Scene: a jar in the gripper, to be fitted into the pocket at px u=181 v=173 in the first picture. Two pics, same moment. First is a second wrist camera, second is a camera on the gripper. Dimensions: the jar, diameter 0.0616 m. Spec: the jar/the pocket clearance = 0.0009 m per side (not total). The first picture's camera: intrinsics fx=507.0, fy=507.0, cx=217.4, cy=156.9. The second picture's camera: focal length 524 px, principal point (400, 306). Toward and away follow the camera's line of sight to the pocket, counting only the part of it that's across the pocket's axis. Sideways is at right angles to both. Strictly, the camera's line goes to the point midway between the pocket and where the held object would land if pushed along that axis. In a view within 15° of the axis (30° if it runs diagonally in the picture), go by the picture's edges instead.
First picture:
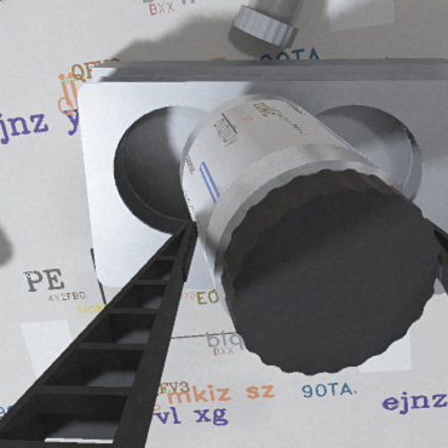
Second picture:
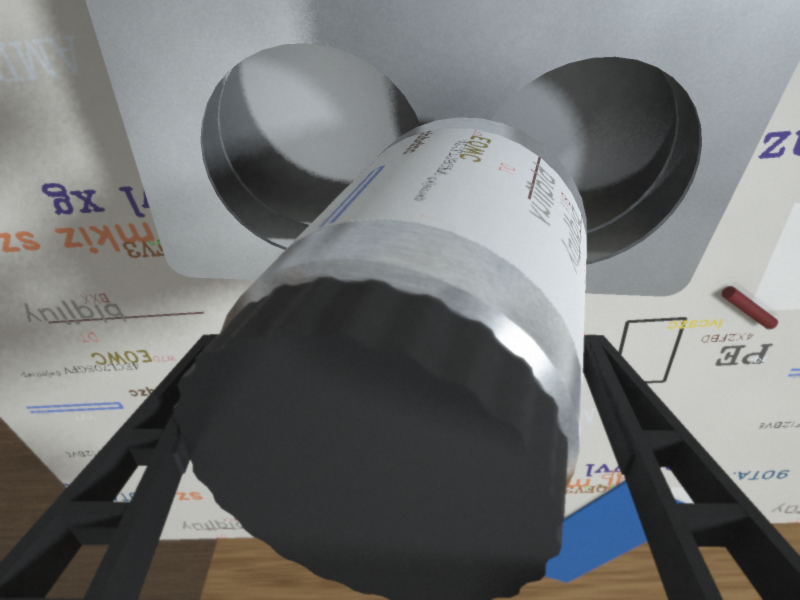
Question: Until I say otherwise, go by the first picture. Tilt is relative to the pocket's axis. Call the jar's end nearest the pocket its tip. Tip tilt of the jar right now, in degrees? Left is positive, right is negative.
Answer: +16°

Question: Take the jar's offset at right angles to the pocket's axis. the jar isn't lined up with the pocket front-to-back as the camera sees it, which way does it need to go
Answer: back, away from the camera

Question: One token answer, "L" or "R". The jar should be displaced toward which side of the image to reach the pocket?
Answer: L
